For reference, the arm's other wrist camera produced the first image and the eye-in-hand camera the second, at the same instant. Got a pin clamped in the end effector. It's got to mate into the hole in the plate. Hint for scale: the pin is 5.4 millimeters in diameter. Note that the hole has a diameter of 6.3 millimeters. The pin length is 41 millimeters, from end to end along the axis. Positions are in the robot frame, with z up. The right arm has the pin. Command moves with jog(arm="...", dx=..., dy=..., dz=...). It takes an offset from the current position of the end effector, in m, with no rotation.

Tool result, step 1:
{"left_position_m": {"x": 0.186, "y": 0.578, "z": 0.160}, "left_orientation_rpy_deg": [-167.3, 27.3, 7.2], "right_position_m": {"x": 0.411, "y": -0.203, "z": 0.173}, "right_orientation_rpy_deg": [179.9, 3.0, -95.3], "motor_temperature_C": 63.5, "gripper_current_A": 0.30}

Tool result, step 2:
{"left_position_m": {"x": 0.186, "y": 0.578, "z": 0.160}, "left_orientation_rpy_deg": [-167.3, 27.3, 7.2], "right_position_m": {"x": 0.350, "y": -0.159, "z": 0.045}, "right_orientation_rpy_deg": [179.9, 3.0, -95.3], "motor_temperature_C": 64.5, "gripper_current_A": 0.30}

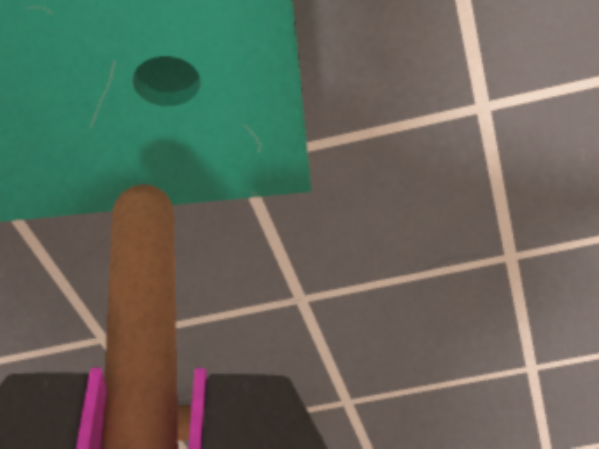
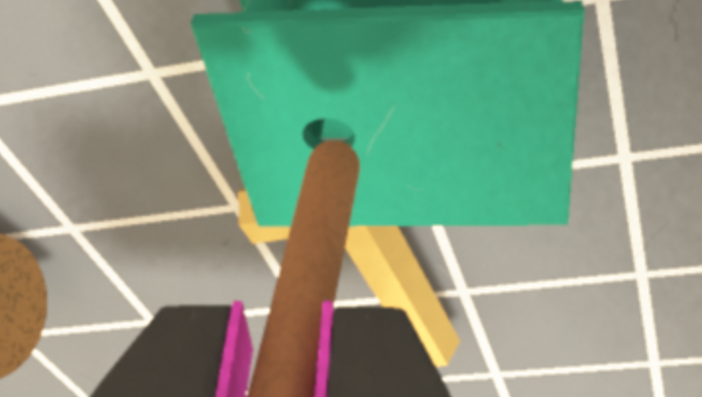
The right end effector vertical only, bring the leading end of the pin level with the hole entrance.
jog(arm="right", dx=0.000, dy=0.000, dz=-0.007)
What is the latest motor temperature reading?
64.5 C
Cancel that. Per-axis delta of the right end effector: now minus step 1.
{"x": -0.061, "y": 0.044, "z": -0.128}
